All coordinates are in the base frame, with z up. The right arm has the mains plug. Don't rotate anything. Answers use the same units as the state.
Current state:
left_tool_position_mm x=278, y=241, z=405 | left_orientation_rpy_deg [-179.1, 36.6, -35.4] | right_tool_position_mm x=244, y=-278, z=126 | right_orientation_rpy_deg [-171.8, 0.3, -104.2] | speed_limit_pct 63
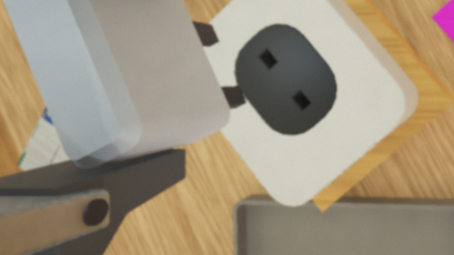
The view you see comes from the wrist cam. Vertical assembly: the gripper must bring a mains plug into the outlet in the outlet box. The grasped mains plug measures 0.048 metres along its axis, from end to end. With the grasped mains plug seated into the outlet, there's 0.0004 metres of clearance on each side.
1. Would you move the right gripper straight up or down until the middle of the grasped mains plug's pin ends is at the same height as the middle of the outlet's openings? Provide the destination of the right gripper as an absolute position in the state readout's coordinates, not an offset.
x=244, y=-278, z=96
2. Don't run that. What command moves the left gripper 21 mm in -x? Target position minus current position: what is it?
x=-21, y=0, z=0
